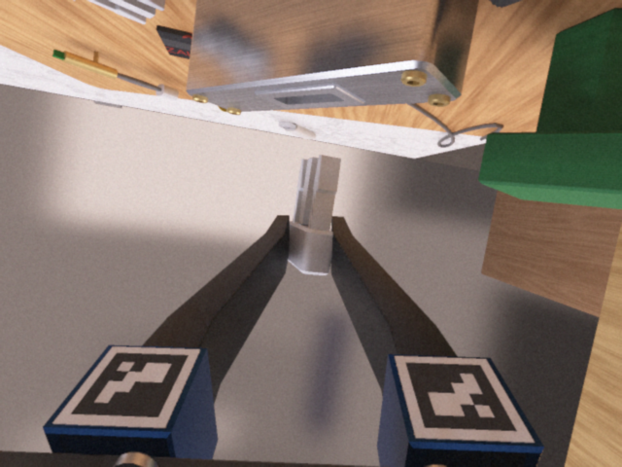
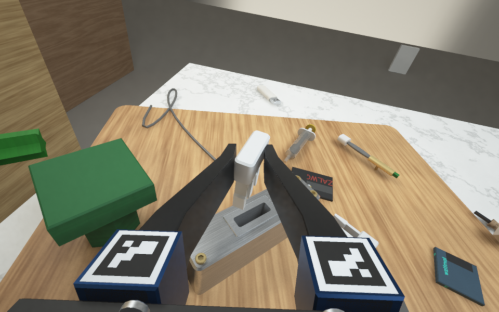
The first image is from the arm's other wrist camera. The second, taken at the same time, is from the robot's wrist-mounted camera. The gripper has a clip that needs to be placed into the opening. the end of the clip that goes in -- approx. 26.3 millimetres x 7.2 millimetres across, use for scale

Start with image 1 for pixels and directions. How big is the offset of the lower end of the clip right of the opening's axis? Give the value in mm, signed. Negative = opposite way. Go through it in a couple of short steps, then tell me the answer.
Leading end at (320, 158), opening at (307, 99)
Gap along the axis ≈ 19.4 mm
Pushed straight in, it lands at (328, 103)
Its miss has a component of 21.7 px right
Scale that way ≈ 2.86 px/mm
Offset = 21.7 / 2.86 = 7.6 mm
Answer: 7.6
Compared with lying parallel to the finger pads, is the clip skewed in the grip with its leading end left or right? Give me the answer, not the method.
Right
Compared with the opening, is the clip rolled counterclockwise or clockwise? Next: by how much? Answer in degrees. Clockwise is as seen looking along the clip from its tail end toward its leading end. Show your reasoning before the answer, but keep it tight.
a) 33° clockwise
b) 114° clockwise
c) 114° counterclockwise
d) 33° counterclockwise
Across its leading end, its midline runs from (310, 156) to (329, 160)
Matched to the opening, that would run from (313, 156) to (326, 160)
So it's rolled about 33° counterclockwise
Answer: d
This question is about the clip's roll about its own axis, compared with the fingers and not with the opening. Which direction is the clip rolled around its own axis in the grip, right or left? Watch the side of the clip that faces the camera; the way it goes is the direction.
Right
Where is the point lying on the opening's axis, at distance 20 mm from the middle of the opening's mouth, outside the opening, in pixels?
(298, 157)
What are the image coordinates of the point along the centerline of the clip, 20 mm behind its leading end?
(311, 214)
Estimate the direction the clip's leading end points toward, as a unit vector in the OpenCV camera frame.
[0.15, -0.98, -0.09]
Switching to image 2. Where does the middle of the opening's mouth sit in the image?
(252, 214)
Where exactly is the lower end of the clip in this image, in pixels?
(245, 193)
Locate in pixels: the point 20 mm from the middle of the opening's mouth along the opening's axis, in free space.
(257, 195)
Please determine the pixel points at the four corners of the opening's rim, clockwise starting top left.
(232, 218), (264, 201), (271, 210), (239, 227)
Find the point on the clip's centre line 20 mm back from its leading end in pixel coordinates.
(249, 171)
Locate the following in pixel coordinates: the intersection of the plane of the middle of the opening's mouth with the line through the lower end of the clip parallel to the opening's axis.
(241, 212)
